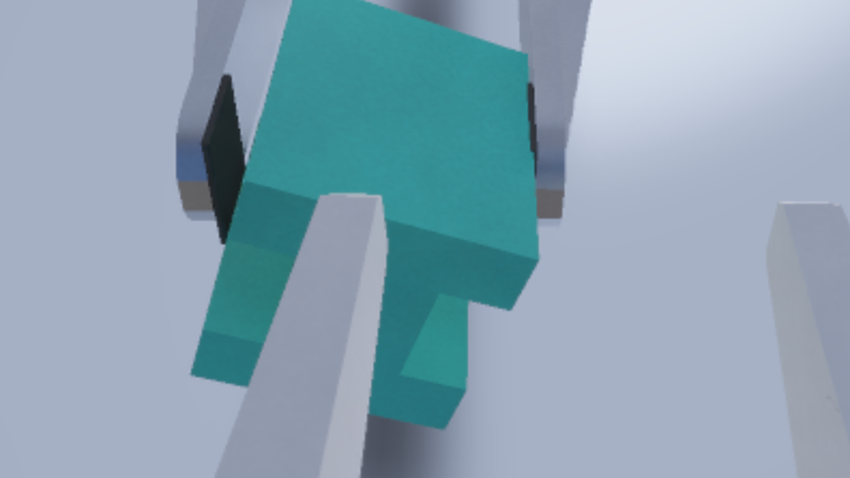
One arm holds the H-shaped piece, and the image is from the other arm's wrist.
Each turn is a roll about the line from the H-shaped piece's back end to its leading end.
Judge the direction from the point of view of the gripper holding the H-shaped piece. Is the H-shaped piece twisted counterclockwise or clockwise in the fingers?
Counterclockwise
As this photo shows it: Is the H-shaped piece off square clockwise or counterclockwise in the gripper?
Clockwise
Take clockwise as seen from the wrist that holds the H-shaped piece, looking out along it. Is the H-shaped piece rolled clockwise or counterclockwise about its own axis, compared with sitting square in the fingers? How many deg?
18.8 degrees counterclockwise
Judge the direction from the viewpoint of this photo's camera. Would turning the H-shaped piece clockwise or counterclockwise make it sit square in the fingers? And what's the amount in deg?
18.8 degrees counterclockwise
